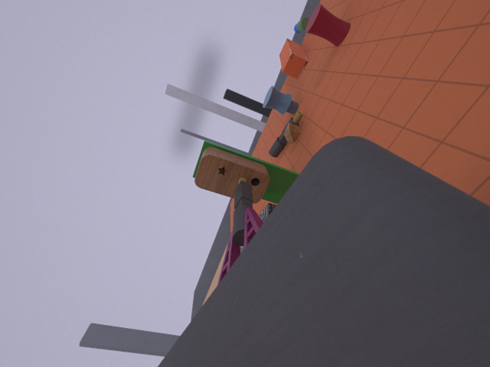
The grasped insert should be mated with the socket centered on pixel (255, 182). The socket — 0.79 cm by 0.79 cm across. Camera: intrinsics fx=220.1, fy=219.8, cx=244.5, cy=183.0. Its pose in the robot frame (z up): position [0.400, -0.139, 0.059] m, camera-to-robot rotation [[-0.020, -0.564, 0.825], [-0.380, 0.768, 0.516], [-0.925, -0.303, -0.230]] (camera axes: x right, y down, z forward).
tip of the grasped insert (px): (242, 180)
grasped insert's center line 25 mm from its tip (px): (243, 197)
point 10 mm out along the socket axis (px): (256, 187)
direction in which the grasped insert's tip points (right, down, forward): [-0.02, -0.53, 0.85]
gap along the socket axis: 0.4 mm
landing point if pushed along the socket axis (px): (242, 180)
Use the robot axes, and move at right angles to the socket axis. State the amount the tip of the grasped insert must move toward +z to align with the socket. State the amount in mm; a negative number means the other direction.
-11.0
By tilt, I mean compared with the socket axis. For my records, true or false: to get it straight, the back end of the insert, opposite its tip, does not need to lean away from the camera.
True
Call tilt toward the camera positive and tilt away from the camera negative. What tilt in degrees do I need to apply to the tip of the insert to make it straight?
-3°
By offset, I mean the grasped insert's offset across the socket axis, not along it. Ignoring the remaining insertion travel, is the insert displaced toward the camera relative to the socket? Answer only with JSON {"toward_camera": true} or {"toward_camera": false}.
{"toward_camera": true}
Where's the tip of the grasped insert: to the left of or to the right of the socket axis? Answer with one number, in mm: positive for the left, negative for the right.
10.8
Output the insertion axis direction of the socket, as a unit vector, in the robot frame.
[0.99, 0.11, 0.00]
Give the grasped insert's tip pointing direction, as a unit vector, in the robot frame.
[1.00, 0.04, -0.01]
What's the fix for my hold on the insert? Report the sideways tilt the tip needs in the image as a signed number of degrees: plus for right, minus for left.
-3°
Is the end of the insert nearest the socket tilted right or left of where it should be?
right
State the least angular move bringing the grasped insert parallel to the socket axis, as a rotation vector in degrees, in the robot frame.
[0, -1, 4]
